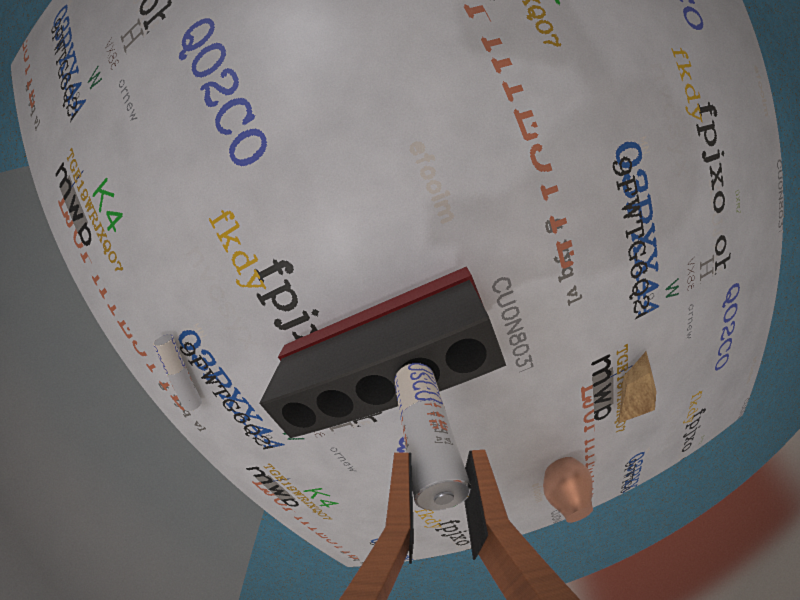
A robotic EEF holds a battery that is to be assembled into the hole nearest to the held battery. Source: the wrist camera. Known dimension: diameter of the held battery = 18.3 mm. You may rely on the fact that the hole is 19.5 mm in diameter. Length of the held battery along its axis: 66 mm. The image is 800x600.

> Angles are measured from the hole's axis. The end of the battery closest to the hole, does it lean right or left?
It leans left.
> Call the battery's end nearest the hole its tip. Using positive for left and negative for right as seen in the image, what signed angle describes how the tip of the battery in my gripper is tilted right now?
6.3°
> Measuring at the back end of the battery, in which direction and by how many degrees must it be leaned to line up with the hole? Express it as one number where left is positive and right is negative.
+6.3°
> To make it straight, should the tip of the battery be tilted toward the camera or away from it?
The tip should be tilted 1.7° toward the camera.
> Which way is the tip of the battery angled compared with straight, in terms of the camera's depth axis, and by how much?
Away from the camera, 1.7°
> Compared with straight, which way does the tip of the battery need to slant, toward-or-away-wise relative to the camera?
Toward the camera
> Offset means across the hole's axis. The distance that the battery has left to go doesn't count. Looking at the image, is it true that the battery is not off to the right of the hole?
Yes
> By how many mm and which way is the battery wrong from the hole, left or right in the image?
2.6 mm left
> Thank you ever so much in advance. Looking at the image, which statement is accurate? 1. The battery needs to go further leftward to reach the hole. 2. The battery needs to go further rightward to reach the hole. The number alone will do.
2
